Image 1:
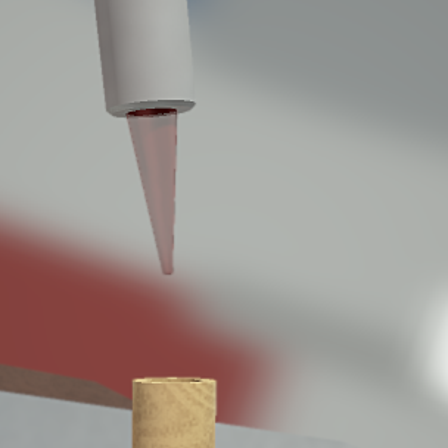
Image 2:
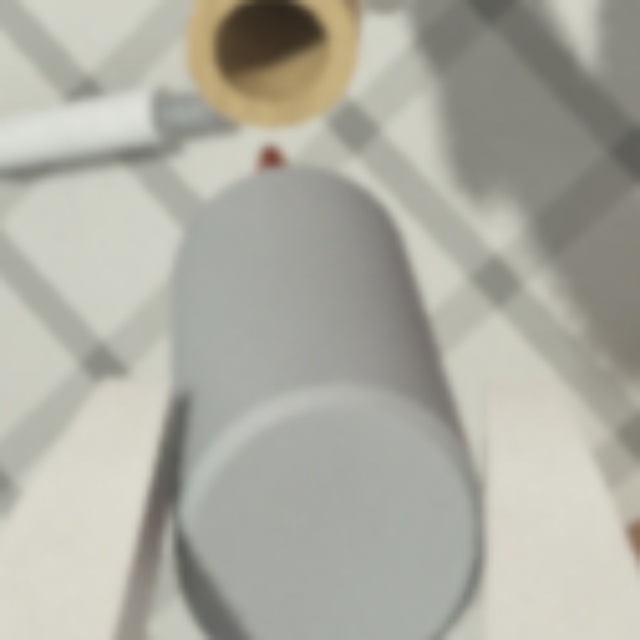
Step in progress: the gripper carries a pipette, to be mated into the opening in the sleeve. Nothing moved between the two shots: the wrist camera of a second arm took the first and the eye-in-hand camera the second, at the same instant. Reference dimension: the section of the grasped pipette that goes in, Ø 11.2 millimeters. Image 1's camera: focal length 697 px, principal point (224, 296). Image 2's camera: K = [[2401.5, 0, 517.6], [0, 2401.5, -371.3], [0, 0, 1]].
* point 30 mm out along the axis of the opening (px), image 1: (176, 246)
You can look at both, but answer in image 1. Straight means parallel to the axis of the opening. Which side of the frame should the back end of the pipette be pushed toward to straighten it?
Right
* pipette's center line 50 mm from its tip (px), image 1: (144, 43)
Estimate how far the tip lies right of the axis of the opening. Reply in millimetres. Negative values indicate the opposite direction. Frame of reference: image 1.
-1.8
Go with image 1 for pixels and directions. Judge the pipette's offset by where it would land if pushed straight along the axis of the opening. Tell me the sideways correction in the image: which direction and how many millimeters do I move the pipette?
Right, 1.8 mm
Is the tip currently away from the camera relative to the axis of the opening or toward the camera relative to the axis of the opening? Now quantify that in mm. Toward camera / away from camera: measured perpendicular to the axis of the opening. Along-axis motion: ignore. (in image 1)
away, 0.4 mm
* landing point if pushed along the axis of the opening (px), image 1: (166, 380)
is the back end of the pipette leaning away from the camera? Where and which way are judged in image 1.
no
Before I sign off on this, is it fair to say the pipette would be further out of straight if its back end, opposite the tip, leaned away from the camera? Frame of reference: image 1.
No
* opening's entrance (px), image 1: (174, 380)
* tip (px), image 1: (167, 274)
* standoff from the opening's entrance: 23.7 mm
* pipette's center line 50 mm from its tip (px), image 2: (301, 343)
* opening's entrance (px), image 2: (271, 48)
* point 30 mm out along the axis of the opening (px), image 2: (246, 179)
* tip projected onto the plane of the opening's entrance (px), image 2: (287, 53)
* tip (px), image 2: (270, 155)
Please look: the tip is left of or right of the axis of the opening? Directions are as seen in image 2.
right
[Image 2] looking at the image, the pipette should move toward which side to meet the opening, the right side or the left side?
the left side
